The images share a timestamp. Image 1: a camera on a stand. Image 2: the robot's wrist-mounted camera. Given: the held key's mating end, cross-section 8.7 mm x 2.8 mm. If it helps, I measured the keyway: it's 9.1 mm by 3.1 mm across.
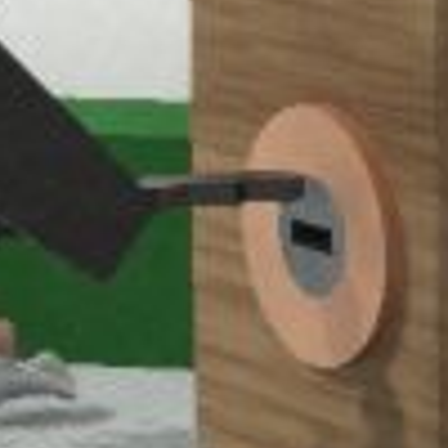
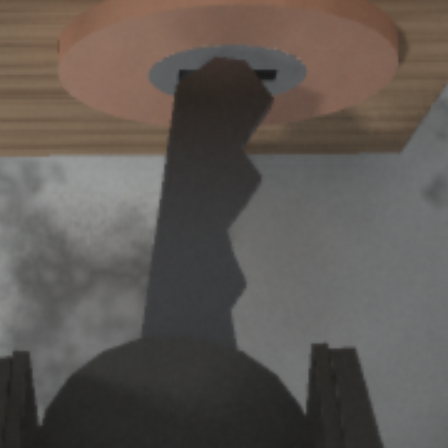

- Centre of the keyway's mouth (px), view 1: (311, 236)
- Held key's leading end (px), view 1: (300, 184)
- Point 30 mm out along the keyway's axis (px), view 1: (90, 259)
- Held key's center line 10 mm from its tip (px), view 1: (221, 190)
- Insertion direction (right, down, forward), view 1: [0.94, -0.06, 0.32]
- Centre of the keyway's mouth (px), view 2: (227, 75)
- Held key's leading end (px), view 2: (229, 64)
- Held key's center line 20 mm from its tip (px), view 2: (199, 286)
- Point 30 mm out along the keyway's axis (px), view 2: (234, 396)
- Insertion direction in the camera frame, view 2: [-0.02, -0.99, 0.12]
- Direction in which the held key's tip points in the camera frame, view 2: [0.13, -0.98, 0.12]
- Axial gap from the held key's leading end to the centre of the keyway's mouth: 1 mm
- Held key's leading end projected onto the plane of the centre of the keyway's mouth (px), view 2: (229, 48)
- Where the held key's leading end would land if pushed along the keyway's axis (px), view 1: (310, 183)

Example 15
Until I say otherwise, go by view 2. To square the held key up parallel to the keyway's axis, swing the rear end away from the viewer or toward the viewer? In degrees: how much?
0 degrees

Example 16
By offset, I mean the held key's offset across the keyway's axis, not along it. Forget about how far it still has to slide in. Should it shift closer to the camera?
No

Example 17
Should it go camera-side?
No.

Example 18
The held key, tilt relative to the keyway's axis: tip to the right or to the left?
Right

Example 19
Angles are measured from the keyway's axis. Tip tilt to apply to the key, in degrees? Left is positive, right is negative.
+9°

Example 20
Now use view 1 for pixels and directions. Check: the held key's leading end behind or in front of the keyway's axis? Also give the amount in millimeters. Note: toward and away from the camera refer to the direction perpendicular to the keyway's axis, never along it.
1 mm in front

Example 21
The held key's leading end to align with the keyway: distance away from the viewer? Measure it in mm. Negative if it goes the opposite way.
1
